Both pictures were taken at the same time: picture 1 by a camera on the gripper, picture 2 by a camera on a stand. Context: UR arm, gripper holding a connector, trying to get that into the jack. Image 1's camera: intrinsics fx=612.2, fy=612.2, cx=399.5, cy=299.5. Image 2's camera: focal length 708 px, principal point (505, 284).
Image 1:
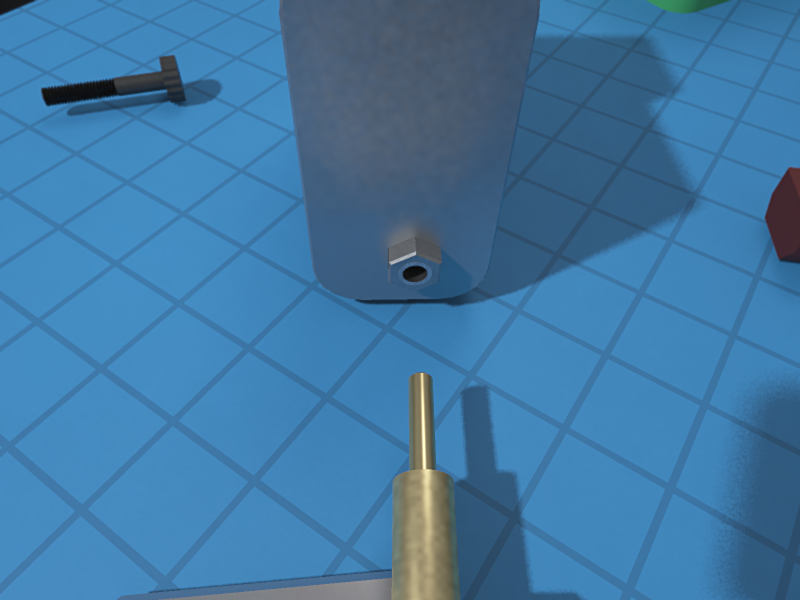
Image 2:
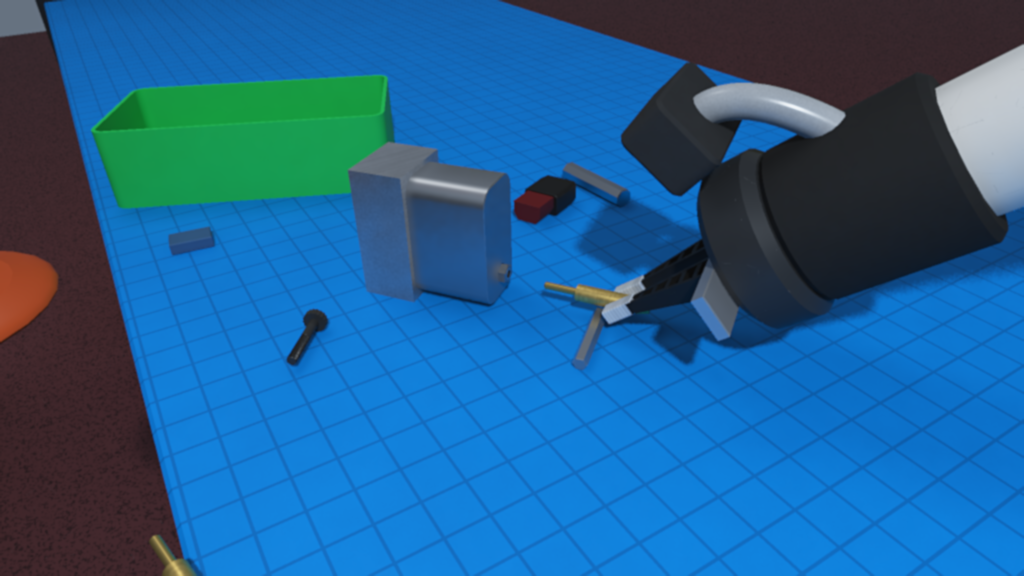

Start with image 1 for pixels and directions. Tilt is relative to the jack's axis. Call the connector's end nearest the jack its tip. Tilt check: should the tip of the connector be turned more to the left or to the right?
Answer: left
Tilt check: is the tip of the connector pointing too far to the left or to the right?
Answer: right
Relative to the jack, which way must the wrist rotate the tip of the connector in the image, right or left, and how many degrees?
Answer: Left, 2 degrees
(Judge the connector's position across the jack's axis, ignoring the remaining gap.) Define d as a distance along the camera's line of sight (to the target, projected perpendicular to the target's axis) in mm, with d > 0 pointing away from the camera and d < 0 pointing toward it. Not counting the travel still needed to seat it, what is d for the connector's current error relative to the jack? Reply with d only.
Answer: 2.3
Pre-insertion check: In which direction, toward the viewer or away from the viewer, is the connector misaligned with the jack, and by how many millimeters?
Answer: Away from the viewer, 2.3 mm
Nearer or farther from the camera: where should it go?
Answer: nearer
